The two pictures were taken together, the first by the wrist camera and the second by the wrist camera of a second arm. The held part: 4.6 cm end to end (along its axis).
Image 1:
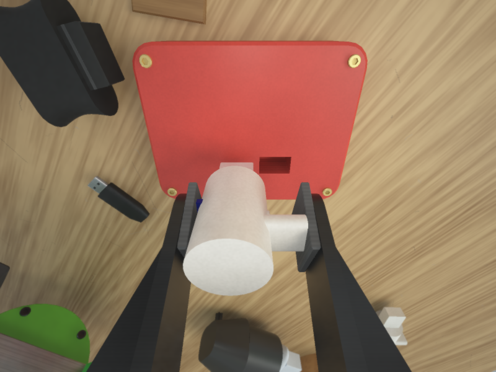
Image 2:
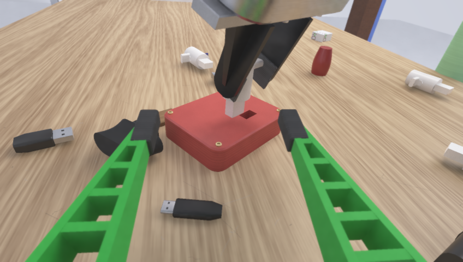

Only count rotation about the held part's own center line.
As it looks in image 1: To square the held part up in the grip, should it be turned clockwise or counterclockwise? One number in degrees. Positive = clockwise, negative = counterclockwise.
0
